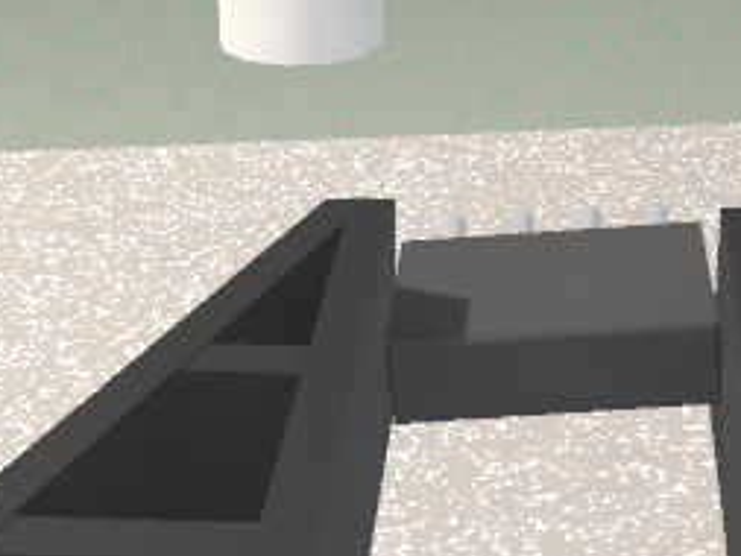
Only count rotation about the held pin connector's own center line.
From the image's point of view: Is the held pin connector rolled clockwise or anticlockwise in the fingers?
Anticlockwise
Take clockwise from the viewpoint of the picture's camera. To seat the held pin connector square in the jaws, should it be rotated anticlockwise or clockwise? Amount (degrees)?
6 degrees clockwise
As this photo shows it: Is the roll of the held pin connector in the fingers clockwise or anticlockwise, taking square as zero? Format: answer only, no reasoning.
Anticlockwise
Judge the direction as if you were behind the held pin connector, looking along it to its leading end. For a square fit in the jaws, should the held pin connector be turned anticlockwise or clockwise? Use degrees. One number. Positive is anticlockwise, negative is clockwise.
-6
